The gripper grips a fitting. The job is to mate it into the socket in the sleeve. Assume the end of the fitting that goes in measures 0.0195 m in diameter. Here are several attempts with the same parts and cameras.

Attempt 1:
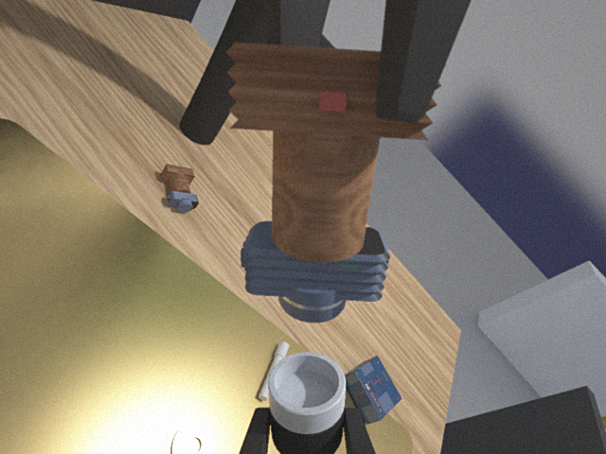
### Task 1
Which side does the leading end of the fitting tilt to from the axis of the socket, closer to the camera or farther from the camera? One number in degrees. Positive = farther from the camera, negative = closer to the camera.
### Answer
5
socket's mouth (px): (306, 379)

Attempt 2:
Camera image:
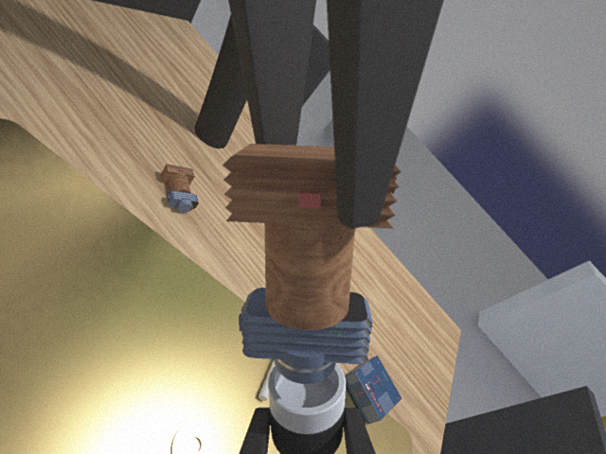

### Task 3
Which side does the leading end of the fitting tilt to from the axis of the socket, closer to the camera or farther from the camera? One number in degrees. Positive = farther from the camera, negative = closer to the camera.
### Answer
-1
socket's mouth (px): (306, 379)

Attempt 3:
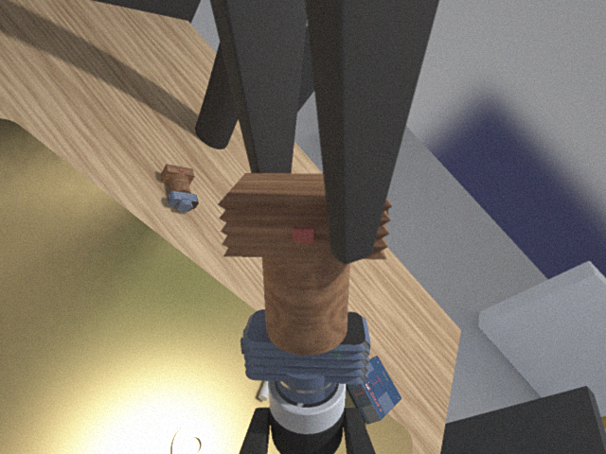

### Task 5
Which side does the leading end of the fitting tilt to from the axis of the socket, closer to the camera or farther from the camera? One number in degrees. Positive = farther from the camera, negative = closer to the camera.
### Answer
0
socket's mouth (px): (306, 379)

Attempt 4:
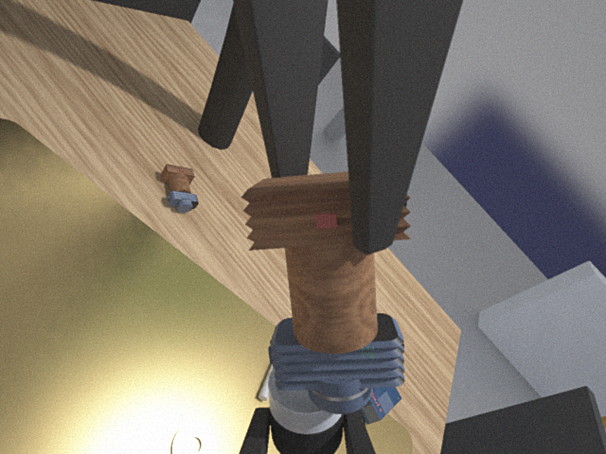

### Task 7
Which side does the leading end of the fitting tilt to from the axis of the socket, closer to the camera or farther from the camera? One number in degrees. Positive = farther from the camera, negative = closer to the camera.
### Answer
-8
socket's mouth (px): (306, 379)

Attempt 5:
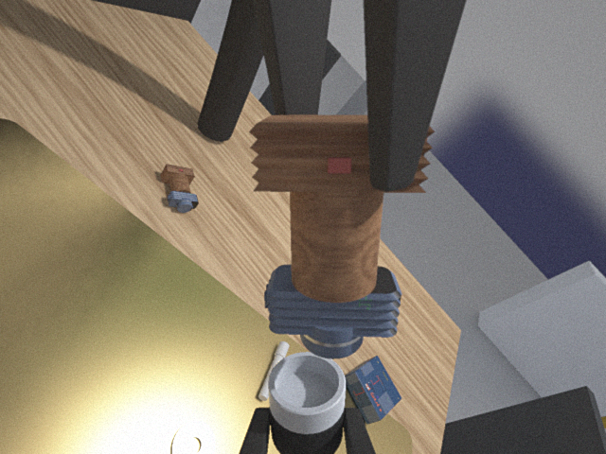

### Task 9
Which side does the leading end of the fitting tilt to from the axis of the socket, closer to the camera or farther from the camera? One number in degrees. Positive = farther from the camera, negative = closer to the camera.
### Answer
0
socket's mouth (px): (306, 379)

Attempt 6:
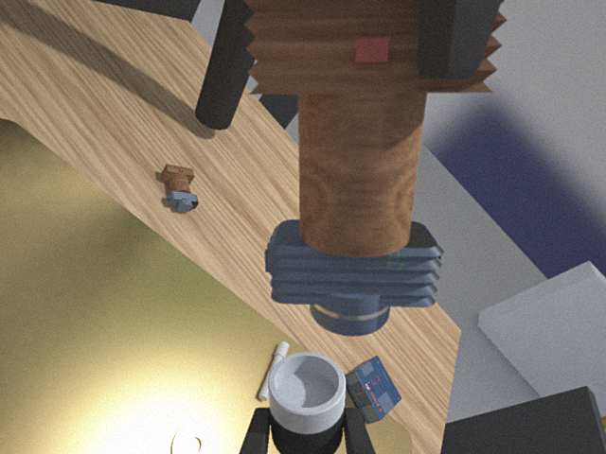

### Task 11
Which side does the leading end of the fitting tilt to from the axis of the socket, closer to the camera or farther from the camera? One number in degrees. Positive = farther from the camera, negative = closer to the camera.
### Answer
0
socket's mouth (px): (306, 379)

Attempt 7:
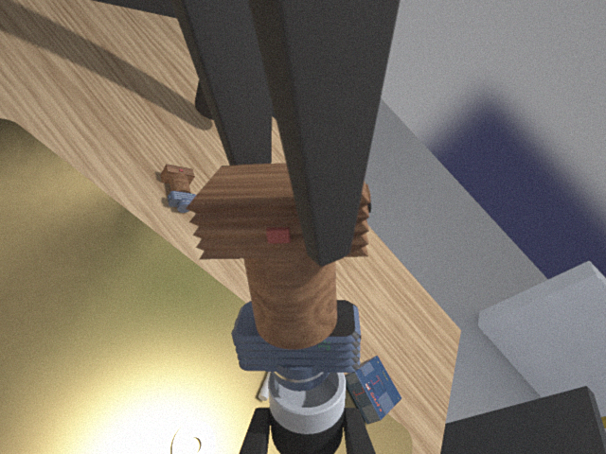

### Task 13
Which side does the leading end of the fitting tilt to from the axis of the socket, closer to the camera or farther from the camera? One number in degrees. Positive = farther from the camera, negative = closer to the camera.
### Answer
6
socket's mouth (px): (306, 379)

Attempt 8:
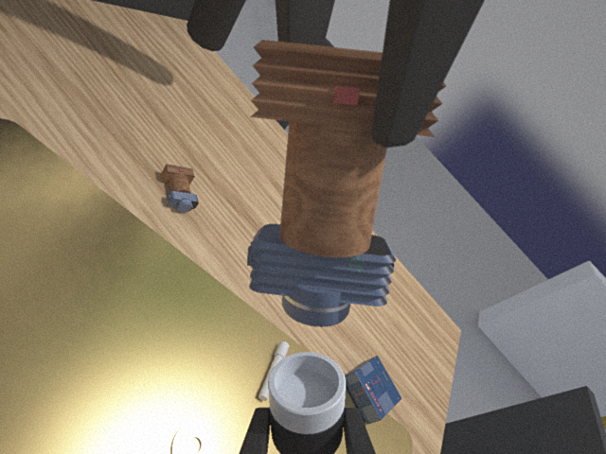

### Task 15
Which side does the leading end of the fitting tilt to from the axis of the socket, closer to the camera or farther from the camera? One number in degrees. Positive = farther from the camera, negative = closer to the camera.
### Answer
-4
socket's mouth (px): (306, 379)
